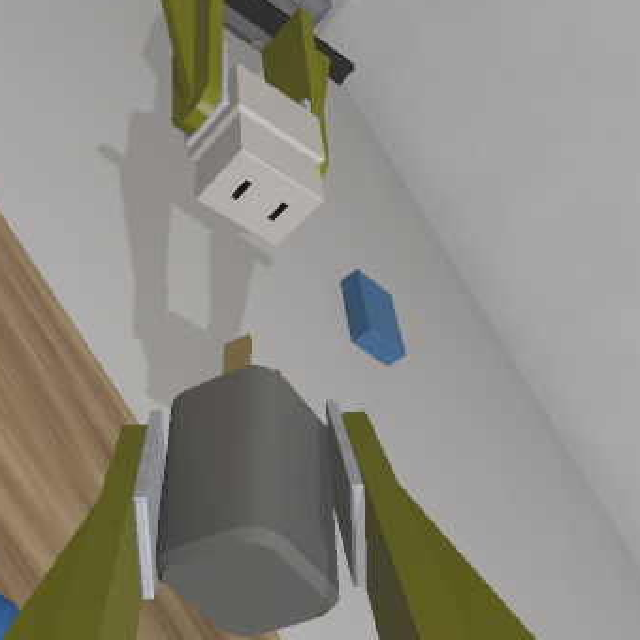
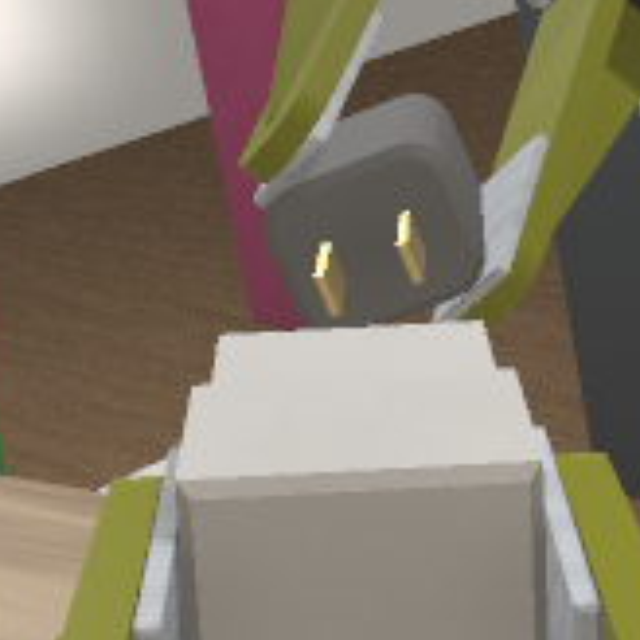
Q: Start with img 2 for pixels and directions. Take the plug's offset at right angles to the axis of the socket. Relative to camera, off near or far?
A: Far
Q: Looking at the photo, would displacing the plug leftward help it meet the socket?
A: Yes
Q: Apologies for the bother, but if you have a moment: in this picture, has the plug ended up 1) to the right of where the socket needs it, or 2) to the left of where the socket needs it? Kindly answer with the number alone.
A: 1
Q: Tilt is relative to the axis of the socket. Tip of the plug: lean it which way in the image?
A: Right
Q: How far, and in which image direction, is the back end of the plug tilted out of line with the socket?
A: 4° to the right
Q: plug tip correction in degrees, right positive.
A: 4
